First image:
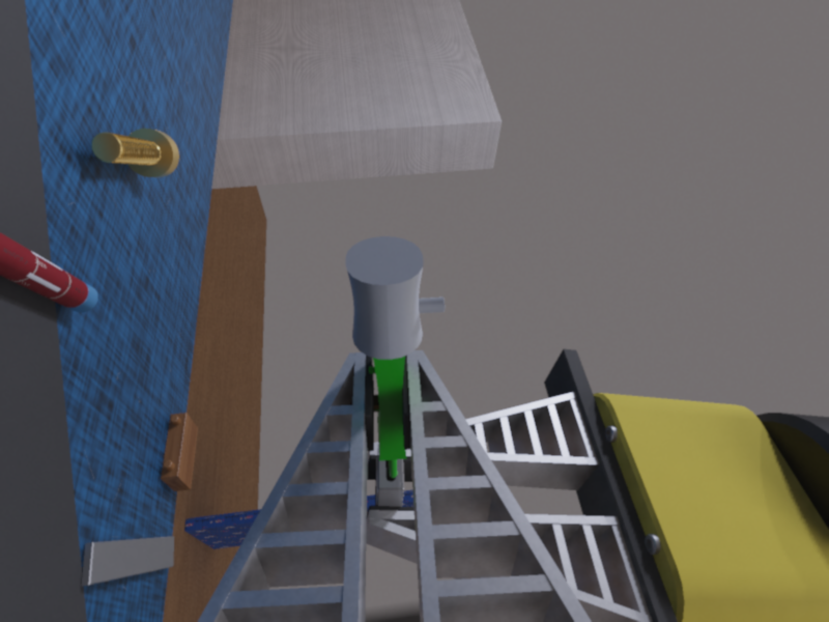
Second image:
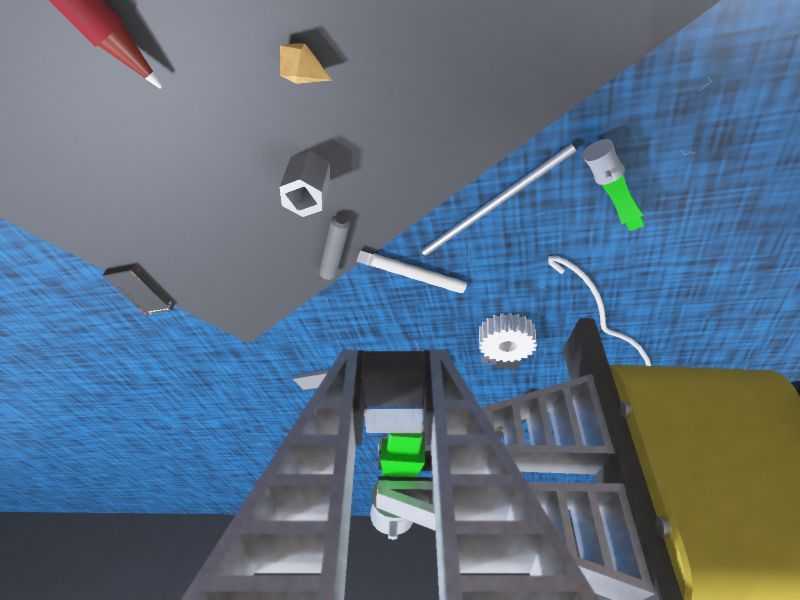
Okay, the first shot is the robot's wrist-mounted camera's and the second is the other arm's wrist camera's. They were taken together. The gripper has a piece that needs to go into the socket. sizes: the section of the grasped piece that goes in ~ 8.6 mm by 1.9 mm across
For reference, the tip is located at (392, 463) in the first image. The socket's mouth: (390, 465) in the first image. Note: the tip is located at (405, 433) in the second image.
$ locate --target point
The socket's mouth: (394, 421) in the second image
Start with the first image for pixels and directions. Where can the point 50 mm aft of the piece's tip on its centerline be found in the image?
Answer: (386, 308)
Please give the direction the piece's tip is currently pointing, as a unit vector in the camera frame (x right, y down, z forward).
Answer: [0.00, 0.77, 0.64]
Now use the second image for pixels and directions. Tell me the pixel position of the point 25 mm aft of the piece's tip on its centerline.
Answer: (399, 472)
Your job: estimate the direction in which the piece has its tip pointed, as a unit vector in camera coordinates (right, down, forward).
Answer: [0.07, -0.65, -0.76]
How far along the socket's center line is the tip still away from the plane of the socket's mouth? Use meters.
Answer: 0.006 m
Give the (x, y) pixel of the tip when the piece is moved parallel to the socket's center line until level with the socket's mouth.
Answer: (406, 421)
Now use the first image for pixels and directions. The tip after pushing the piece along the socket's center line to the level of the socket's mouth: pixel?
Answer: (391, 475)
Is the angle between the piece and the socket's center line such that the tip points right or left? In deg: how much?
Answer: right, 4°
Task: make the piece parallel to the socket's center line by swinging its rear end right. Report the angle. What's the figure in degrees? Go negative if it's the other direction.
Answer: 4
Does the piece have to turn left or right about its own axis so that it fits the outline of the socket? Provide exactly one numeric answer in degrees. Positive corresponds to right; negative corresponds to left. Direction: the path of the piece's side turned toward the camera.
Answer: -2
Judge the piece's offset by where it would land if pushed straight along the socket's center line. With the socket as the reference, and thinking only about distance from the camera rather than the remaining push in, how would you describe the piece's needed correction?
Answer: Further from the camera
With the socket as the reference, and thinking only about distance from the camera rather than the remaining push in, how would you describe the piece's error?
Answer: Closer to the camera than the target
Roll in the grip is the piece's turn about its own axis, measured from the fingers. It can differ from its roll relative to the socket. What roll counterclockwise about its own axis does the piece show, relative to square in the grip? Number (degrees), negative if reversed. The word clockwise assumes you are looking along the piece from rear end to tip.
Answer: 2
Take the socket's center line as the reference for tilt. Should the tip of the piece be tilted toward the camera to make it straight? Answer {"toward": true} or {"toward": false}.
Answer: {"toward": false}
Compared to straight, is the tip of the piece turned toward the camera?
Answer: Yes
